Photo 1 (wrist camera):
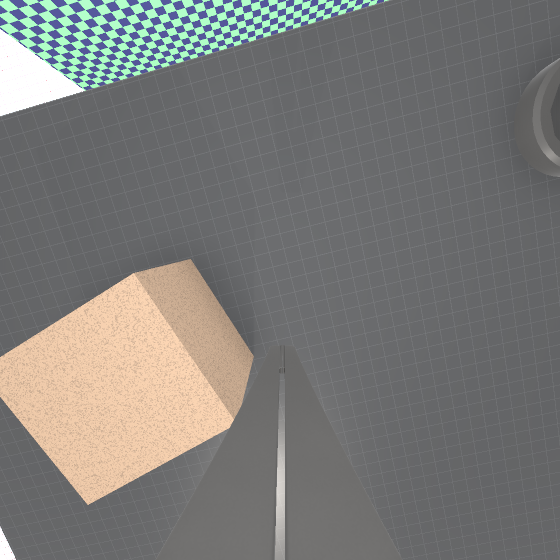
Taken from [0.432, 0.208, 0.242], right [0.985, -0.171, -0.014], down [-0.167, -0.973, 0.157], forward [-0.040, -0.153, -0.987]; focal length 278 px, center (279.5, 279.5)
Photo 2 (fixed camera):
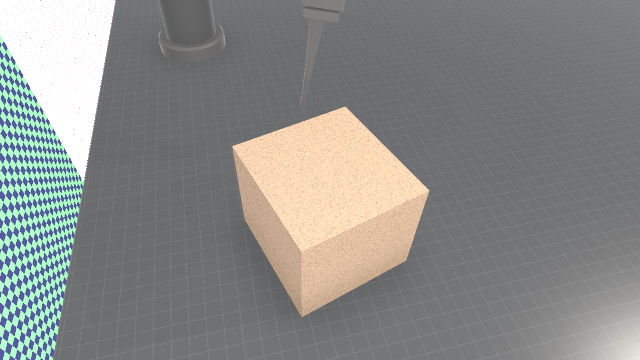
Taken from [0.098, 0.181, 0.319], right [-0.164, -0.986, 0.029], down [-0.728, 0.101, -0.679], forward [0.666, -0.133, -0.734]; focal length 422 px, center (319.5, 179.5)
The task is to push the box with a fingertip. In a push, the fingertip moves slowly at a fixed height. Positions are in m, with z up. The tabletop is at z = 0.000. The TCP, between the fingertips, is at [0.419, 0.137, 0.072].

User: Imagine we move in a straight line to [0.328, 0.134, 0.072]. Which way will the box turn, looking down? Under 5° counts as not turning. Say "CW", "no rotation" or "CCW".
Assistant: no rotation

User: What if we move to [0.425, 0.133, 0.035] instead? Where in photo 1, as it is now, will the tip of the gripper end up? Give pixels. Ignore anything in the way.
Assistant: [291, 333]
